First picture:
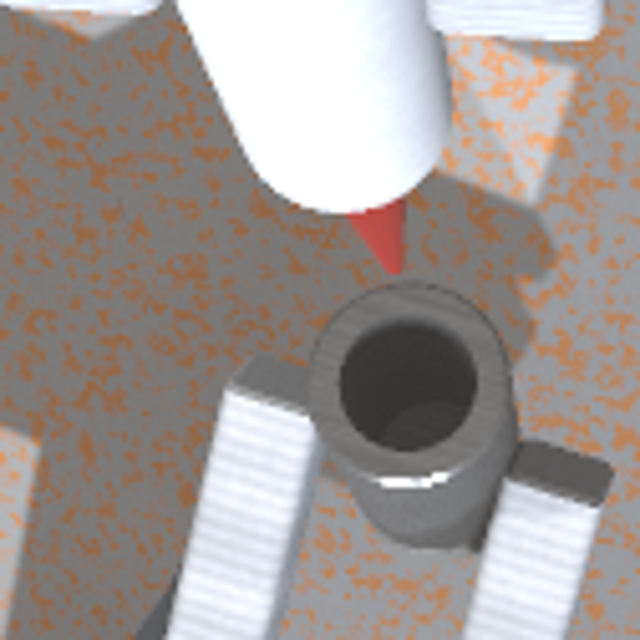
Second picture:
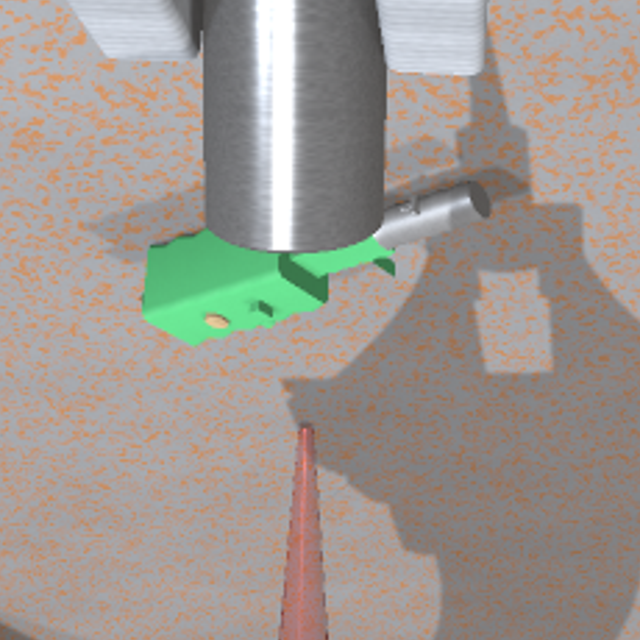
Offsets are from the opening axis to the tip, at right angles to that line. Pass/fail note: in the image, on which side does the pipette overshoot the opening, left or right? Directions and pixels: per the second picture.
Right

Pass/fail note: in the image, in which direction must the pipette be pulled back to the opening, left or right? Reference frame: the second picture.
Left

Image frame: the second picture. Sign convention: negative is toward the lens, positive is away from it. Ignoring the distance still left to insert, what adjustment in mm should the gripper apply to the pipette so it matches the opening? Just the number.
-3
